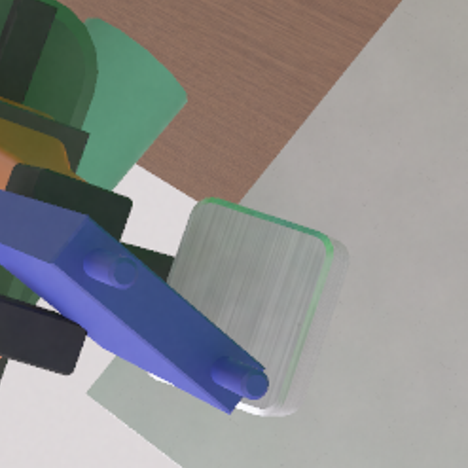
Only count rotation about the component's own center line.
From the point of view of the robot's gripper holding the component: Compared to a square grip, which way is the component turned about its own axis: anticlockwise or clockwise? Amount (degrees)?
21° anticlockwise

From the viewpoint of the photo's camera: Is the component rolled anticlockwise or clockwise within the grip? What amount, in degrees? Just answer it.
21° clockwise

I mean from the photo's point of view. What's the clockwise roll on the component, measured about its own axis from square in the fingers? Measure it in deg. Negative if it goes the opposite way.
21
